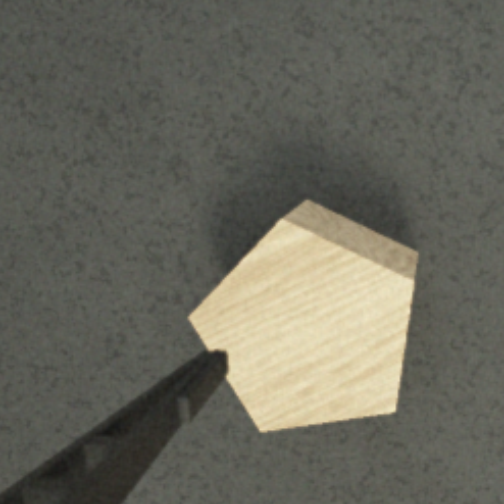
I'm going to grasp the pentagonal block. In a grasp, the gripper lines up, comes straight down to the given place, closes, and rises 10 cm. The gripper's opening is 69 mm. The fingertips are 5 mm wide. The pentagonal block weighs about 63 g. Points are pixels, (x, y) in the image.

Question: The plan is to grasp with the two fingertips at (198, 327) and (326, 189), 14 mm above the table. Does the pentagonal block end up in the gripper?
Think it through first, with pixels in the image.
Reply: Way in: clear.
The fingers overlap it by 16 mm from their tips.
Width at the pads: 48 mm
Once gripped, the pads press on it about 20° from head-on.
Weight: about 63 g
Center of mass: (318, 314), 28 mm horizontally from the middle of where it's gripped
The pads can hold that.
Answer: Yes.
